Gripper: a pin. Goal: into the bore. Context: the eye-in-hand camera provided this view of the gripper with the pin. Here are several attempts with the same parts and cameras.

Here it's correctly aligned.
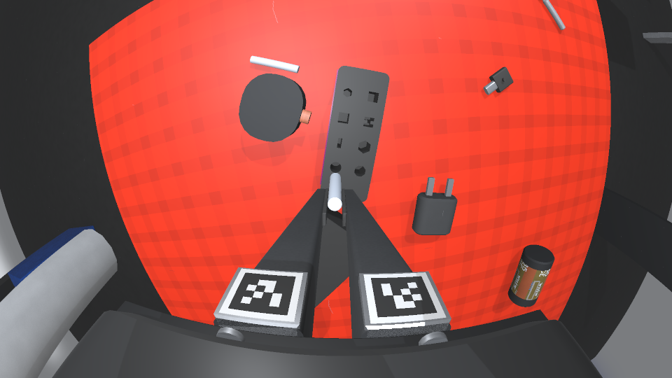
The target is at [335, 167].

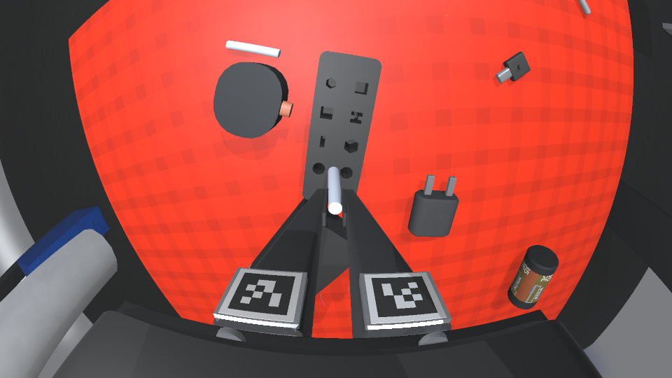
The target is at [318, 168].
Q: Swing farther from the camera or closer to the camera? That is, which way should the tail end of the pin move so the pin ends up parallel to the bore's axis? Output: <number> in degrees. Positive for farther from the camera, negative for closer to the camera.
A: -1
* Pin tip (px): [333, 171]
